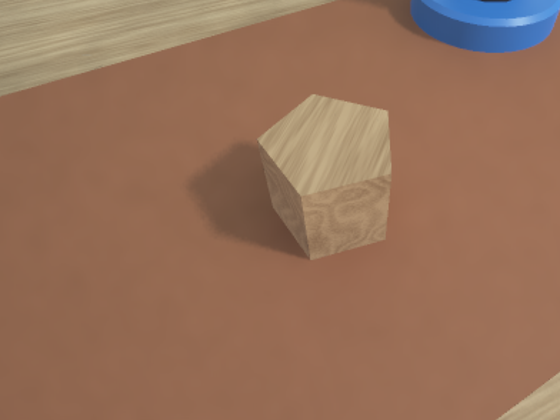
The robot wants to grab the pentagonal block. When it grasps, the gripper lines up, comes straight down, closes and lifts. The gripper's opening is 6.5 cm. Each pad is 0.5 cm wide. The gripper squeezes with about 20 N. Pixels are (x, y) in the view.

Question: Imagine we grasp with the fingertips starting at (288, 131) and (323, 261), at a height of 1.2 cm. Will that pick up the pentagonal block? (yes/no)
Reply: yes
